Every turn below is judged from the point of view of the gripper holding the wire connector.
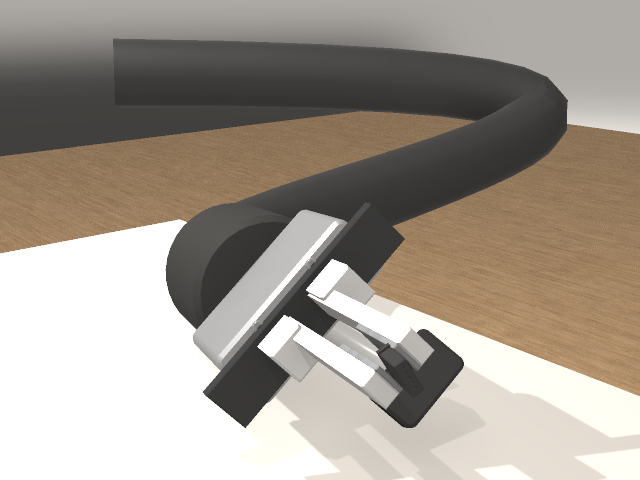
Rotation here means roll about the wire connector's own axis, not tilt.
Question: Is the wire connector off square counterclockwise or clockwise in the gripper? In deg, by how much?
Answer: 13 degrees counterclockwise
